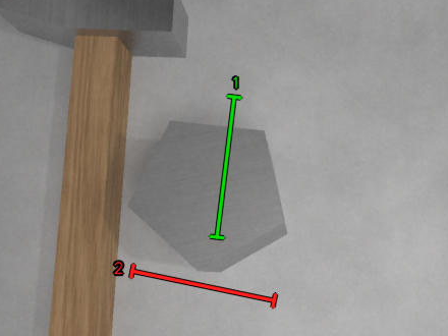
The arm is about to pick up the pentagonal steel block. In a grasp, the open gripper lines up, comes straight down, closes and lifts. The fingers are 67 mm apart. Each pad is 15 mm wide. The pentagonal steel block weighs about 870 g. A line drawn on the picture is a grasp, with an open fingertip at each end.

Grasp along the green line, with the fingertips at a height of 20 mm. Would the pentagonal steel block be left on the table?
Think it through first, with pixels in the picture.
Open fingertips: (217, 237) and (234, 96)
Way in: a finger hits the pentagonal steel block at (222, 234).
Answer: Yes.
